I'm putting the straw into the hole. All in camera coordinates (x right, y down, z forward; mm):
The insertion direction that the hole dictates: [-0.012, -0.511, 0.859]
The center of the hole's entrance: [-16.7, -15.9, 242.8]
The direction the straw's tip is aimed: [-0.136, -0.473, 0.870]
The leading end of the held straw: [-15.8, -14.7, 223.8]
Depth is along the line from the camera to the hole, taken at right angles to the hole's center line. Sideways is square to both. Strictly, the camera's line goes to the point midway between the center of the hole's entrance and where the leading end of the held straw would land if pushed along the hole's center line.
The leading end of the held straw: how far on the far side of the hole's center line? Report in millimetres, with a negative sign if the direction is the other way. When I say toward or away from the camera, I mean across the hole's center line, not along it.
-8.6
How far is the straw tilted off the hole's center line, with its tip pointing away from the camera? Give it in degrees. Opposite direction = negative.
3
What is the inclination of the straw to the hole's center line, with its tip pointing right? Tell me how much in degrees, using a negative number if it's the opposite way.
-7
